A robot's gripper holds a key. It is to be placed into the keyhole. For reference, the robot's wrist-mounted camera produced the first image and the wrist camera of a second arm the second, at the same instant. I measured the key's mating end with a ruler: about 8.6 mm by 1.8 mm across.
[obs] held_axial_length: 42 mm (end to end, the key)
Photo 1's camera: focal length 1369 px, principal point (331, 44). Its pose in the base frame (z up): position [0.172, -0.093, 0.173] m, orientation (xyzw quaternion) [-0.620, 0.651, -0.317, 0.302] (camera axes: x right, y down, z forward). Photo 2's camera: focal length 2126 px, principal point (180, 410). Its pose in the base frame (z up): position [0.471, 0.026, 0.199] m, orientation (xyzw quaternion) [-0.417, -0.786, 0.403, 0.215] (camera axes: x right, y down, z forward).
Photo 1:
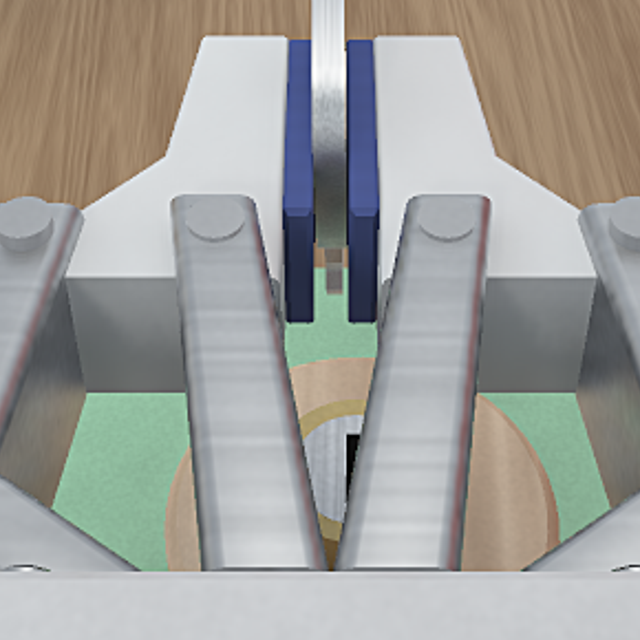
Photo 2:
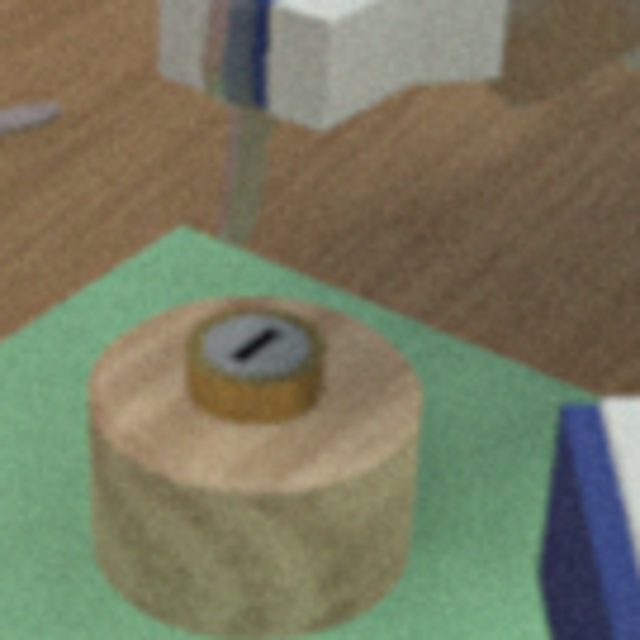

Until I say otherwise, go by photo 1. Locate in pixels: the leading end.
(334, 284)
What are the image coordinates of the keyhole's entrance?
(357, 468)
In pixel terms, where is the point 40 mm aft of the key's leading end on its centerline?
(328, 44)
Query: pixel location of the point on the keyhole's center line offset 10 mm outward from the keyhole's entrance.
(358, 414)
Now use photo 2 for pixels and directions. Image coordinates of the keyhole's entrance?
(255, 345)
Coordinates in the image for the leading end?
(236, 244)
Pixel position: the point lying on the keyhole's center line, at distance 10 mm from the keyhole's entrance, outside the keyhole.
(257, 283)
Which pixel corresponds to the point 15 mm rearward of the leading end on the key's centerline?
(252, 133)
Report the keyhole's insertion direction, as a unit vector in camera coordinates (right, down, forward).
[0.00, 0.81, 0.58]
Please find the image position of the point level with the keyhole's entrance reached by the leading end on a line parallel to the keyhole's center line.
(233, 381)
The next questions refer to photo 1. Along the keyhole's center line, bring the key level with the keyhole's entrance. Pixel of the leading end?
(334, 404)
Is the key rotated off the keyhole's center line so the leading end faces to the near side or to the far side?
far side
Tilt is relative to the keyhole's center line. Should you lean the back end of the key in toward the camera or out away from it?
away
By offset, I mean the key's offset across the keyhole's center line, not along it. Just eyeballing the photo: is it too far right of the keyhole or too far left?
It's too far left.
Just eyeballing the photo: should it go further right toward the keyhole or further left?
It should go further right.
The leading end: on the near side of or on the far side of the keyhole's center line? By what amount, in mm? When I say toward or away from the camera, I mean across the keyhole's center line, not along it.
far side, 8.8 mm
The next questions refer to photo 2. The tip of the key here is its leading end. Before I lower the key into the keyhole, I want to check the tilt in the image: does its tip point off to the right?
No
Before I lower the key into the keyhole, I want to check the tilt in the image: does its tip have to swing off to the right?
Yes
